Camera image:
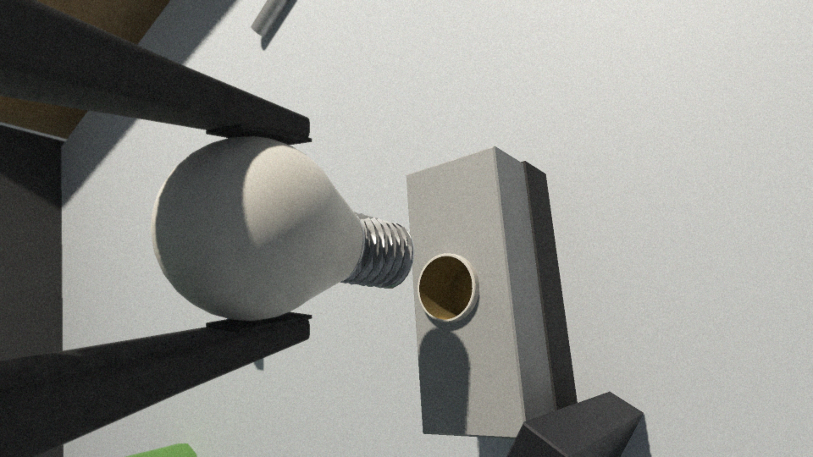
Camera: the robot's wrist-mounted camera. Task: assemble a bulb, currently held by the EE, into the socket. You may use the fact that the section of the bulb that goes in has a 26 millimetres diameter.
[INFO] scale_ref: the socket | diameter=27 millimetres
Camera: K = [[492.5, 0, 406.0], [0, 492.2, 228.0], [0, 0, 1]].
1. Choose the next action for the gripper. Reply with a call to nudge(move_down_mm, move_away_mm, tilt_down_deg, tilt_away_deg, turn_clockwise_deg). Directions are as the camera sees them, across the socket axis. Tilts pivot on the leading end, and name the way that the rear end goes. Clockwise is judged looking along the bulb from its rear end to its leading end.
nudge(9.3, -5.4, 1, -8, 0)

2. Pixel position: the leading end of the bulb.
(392, 256)

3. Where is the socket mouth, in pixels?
(444, 287)

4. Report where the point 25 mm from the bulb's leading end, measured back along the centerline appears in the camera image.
(341, 245)

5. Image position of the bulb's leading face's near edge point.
(413, 258)

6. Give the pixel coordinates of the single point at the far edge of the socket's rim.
(419, 283)

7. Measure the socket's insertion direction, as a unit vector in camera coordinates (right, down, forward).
[0.61, 0.16, 0.78]

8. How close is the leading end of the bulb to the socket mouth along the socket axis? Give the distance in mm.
31 mm

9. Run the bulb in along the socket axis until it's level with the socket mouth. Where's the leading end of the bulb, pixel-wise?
(437, 264)

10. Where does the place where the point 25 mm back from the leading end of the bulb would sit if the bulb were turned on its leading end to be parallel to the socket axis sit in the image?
(347, 248)

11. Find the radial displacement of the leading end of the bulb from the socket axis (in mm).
11 mm
